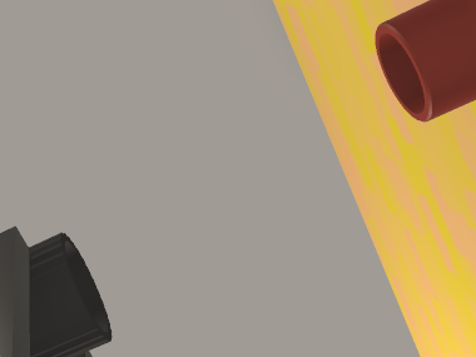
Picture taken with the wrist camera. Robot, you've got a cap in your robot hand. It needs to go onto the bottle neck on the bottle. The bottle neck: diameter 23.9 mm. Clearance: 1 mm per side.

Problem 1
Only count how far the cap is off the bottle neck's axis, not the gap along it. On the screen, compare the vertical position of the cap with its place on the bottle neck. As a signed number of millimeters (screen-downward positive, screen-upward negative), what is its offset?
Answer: +15.3 mm
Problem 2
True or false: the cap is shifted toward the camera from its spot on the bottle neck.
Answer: False
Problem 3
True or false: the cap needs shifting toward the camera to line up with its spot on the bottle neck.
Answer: True
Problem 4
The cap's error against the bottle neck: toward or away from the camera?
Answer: Away
